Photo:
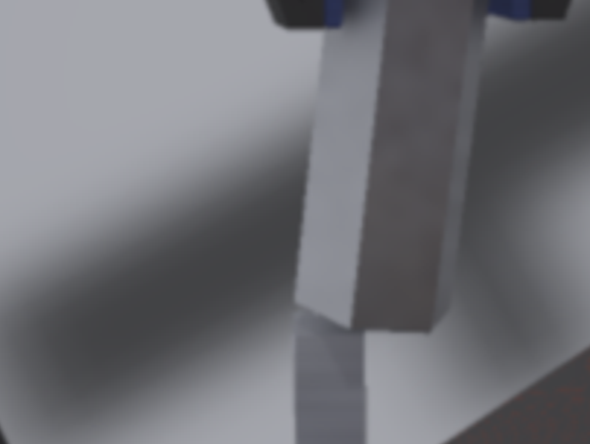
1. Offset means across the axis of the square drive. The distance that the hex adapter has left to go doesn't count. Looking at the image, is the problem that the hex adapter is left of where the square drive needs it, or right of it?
It's right of it.
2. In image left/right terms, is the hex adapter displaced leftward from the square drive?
No
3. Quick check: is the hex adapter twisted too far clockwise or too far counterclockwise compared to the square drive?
counterclockwise
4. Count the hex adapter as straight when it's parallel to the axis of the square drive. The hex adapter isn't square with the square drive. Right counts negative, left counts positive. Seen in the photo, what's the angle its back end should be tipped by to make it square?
7°
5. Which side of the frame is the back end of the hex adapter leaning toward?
Right
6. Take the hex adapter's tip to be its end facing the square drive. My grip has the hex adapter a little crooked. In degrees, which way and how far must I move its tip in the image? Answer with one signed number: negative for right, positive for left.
-7°
